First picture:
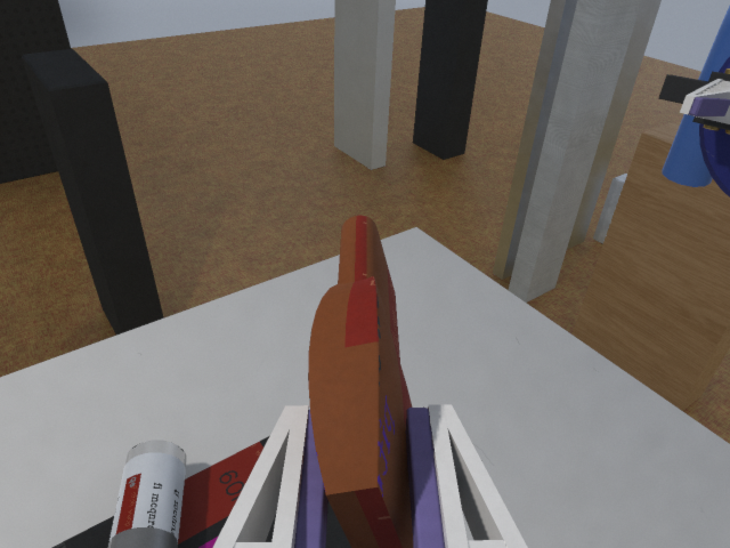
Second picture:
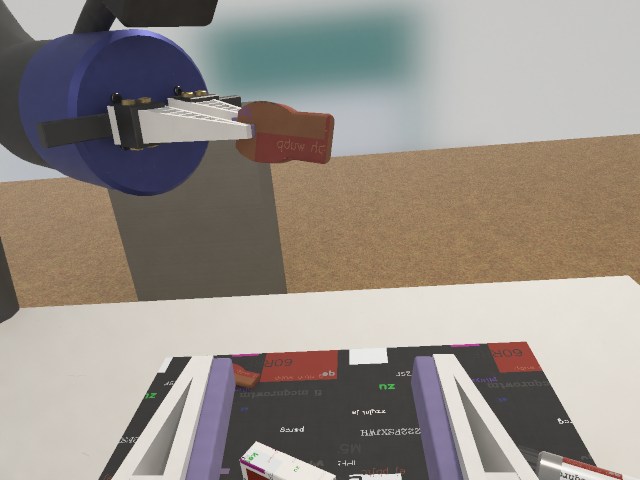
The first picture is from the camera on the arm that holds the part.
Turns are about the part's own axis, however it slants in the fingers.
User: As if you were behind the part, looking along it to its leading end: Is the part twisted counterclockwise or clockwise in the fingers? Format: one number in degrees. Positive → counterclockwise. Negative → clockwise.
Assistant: 14

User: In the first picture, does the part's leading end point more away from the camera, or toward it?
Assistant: away
